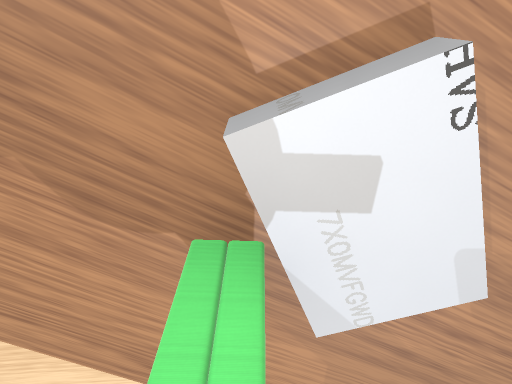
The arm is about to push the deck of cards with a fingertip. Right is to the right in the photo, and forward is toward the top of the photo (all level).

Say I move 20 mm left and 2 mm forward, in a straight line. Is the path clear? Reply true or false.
true

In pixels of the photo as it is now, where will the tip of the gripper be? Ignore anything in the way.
[175, 259]

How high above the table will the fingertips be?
14 mm
